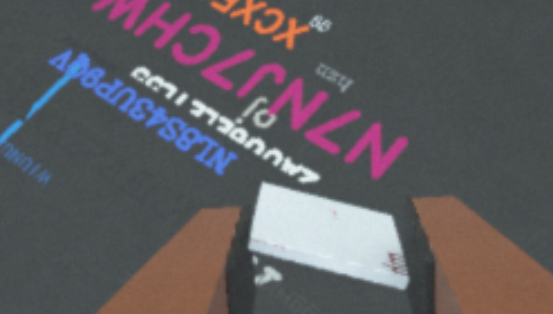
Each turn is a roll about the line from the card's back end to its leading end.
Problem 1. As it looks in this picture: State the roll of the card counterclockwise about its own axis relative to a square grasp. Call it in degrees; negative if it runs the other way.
-18

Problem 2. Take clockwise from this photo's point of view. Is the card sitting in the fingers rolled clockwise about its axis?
Yes

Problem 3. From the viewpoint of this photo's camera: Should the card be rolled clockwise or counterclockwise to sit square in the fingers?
Counterclockwise
